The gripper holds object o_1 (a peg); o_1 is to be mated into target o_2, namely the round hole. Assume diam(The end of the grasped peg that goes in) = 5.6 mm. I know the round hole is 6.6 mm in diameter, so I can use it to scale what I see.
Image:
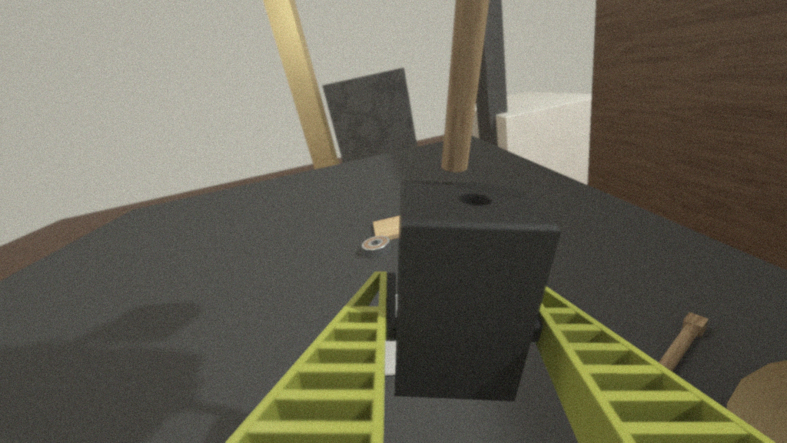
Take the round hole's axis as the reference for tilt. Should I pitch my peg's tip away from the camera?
No.
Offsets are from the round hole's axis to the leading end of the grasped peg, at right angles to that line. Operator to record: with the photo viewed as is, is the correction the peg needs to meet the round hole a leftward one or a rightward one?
Rightward
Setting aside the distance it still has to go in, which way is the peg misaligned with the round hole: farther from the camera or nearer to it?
Farther
